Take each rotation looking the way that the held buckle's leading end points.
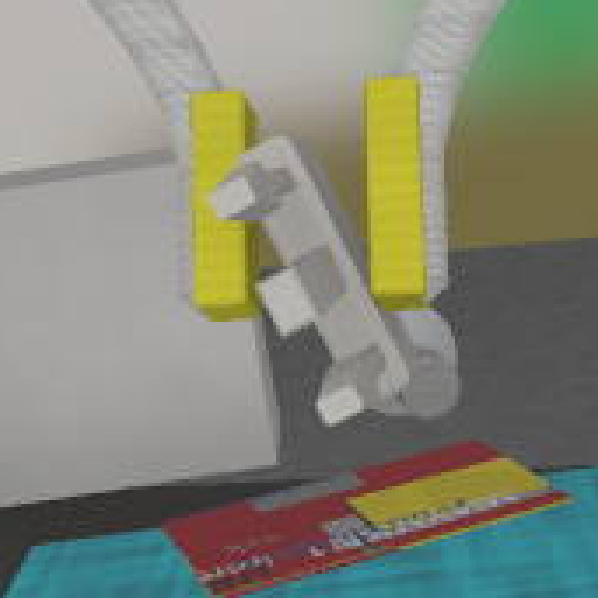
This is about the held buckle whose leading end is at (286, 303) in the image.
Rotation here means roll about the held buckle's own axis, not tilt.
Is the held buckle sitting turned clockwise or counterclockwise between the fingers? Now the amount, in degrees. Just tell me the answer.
Clockwise, 23 degrees
